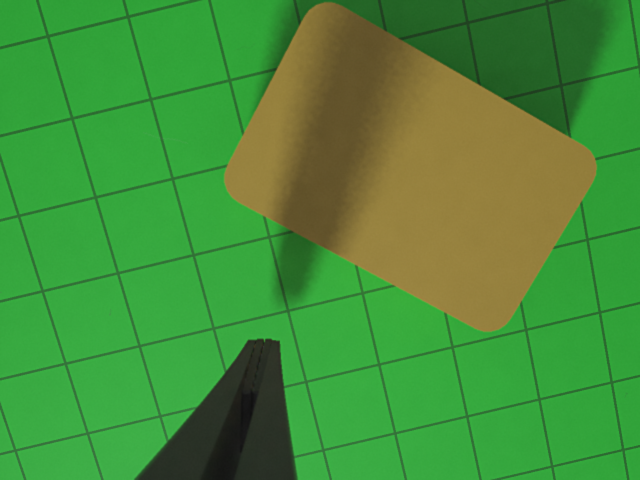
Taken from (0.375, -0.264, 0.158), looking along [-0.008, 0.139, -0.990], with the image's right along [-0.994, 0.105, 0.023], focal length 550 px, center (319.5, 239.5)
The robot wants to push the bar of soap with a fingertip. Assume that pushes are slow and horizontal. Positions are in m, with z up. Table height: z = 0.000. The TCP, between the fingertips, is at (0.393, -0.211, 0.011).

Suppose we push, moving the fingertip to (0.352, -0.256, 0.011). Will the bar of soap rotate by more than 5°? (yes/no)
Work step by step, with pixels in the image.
The push goes from (263, 362) to (395, 184).
In the image, it goes mostly up.
The center of mass is at (403, 173).
The push's line passes through the center of mass.
Pushing up, through the center of mass, slides it with almost no turn.
Answer: no

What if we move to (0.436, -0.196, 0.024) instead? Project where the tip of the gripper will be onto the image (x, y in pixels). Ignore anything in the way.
(99, 452)

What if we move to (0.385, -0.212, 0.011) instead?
(289, 355)
